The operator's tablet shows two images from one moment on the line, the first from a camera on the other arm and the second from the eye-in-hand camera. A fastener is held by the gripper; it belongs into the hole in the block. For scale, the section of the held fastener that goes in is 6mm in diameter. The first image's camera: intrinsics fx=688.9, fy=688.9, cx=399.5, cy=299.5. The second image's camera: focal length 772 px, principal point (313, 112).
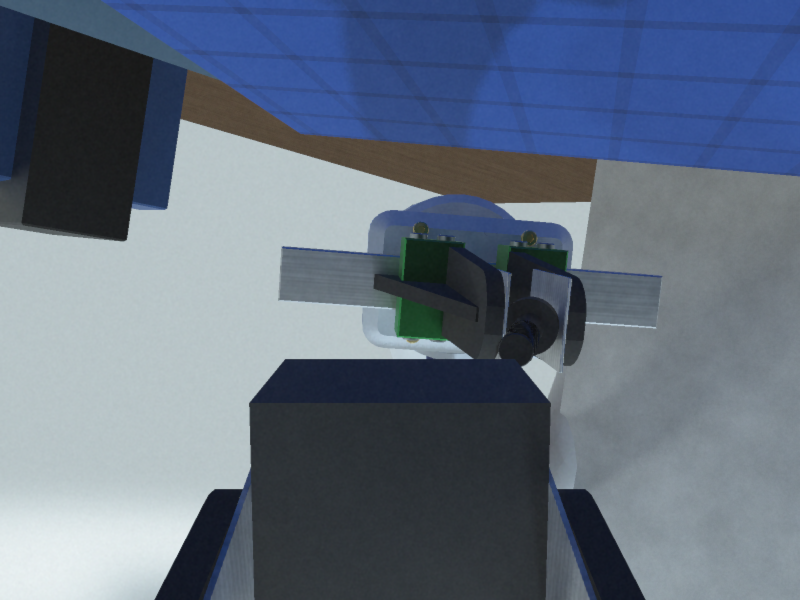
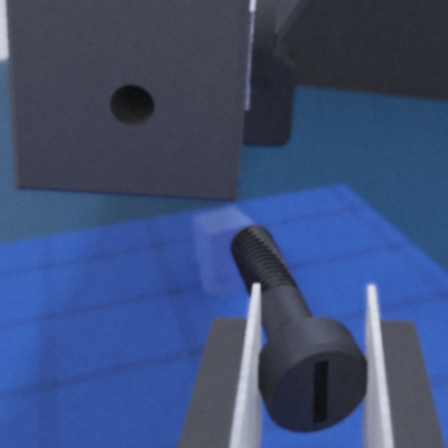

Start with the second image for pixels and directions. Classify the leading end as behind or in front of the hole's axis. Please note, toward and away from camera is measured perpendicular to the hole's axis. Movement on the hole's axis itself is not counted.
Behind
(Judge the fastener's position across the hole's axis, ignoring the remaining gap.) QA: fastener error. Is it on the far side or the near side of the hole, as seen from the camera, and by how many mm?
Far side, 10.0 mm
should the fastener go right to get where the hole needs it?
no
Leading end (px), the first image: (515, 350)
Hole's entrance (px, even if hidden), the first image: (406, 457)
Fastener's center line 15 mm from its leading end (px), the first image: (524, 335)
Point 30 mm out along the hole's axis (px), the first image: (404, 403)
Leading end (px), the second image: (250, 242)
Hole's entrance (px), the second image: (132, 105)
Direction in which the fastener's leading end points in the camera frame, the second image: [-0.31, -0.37, 0.88]
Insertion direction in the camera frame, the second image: [-0.05, -0.36, 0.93]
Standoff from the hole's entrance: 1.34 cm
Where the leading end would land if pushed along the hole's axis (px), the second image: (253, 197)
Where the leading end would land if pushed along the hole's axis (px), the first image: (530, 368)
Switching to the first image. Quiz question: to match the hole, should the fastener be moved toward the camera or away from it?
Away from it
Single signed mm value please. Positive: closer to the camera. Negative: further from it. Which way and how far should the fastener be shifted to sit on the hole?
-6.6
